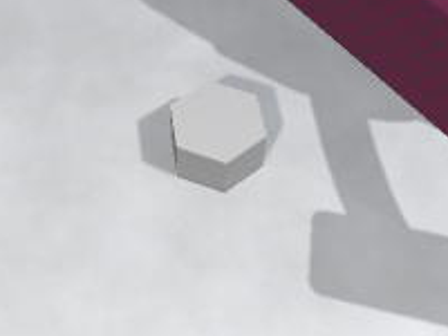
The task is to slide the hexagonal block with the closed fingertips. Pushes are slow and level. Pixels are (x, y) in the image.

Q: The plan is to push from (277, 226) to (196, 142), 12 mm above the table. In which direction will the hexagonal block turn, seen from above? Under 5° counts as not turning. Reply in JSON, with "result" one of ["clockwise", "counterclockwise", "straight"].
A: {"result": "clockwise"}
